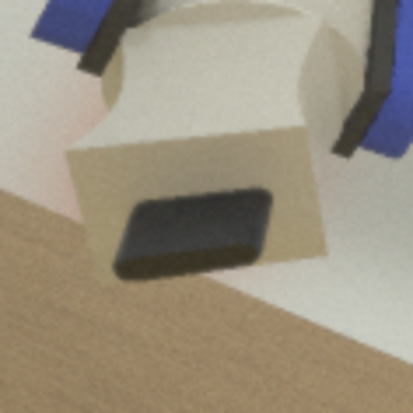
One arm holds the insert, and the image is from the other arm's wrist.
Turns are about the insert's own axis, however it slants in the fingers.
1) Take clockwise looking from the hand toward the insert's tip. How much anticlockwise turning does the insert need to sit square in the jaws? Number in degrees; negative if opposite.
+32
